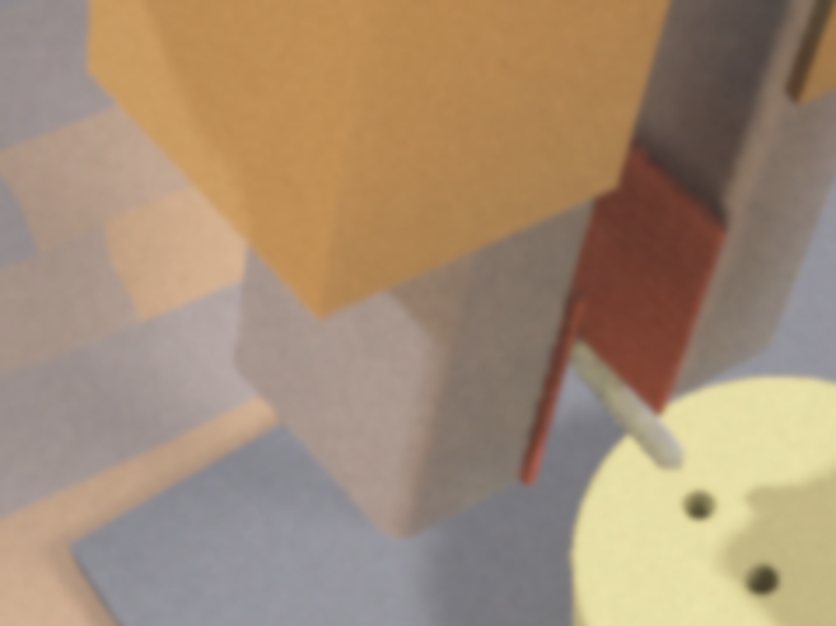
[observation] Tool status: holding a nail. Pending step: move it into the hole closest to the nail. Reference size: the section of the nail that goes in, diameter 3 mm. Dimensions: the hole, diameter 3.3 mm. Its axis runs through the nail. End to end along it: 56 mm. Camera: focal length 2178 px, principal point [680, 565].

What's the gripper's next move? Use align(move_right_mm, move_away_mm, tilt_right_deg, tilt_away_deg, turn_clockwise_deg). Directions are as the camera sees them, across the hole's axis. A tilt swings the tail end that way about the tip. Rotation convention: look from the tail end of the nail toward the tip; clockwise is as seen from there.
align(2.1, 1.8, 14, 15, 0)
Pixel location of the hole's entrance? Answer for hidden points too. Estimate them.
[699, 504]
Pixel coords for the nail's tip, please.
[679, 468]
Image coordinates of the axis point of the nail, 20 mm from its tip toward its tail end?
[626, 405]
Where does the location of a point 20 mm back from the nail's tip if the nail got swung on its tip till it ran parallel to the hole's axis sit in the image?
[688, 350]
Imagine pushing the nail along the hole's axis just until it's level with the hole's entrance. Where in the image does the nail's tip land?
[676, 518]
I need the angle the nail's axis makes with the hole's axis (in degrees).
21
